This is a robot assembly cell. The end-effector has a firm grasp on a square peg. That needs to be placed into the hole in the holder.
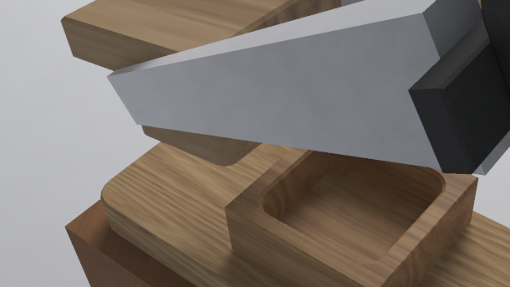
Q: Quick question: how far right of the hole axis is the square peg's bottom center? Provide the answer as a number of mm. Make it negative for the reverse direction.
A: -36.6
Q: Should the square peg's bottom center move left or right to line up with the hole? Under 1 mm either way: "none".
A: right
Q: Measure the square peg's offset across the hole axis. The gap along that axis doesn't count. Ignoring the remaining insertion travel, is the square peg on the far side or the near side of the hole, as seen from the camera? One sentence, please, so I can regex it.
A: It is on the far side.
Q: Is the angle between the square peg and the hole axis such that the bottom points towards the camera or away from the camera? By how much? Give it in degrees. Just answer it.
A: towards, 7 degrees
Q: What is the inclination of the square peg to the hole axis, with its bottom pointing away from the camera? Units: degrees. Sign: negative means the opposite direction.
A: -7
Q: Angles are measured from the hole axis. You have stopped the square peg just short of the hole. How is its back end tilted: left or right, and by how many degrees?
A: Left, 3°
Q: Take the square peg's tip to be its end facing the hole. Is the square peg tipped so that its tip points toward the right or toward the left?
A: Its tip points toward the right.
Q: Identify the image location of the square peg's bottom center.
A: (226, 120)
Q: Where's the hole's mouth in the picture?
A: (352, 191)
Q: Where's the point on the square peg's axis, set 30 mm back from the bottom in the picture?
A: (206, 30)
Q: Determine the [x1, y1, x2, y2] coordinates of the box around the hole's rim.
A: [252, 127, 451, 269]
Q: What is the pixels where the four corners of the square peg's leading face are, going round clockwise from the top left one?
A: (143, 133), (224, 80), (308, 107), (228, 169)
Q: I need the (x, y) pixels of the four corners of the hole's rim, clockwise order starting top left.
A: (252, 203), (337, 127), (451, 180), (369, 269)
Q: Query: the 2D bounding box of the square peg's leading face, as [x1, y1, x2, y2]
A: [143, 80, 308, 169]
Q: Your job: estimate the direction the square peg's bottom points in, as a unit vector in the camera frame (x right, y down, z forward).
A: [0.13, 0.75, 0.64]
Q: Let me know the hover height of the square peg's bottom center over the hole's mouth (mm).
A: 14.4 mm
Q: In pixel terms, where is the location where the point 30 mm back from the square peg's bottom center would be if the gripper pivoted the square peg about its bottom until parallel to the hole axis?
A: (212, 36)
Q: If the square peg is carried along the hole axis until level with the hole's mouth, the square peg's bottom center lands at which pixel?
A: (231, 155)
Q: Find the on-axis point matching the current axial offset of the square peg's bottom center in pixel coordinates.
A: (352, 156)
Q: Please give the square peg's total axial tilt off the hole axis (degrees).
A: 8 degrees
